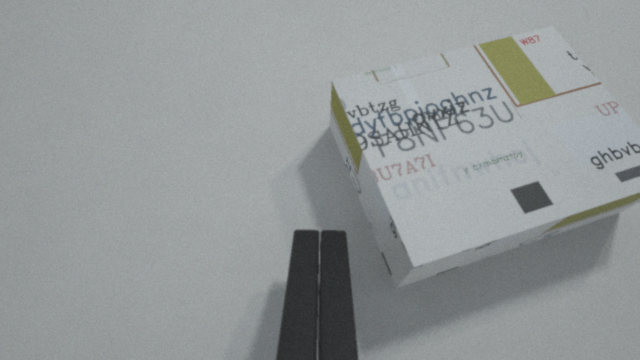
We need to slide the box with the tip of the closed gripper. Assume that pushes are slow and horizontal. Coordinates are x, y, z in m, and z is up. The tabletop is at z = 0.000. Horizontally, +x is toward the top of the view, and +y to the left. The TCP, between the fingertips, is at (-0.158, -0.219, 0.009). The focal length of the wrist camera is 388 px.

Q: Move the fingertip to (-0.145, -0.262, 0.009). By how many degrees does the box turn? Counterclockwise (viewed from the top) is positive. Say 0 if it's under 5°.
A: 21
